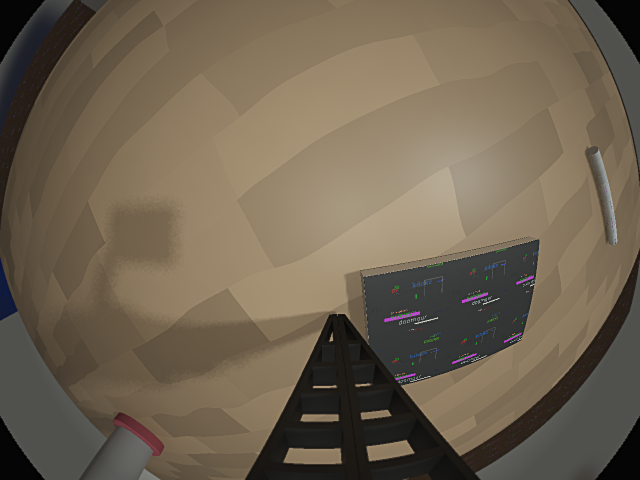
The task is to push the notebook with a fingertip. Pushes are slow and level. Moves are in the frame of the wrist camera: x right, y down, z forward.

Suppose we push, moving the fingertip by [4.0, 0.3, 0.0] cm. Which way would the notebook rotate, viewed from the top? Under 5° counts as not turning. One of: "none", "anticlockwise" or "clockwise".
none
